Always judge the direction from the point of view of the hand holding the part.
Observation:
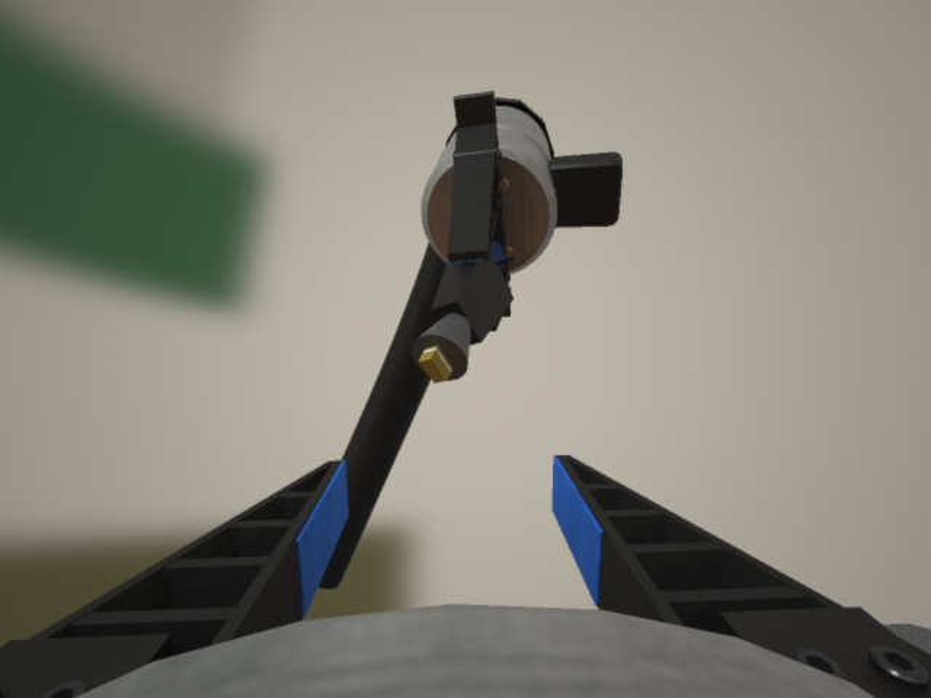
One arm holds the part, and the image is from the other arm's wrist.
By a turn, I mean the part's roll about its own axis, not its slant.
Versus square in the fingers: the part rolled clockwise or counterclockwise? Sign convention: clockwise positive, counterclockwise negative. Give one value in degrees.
21.2

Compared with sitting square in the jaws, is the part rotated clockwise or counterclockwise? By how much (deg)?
21.2 degrees clockwise
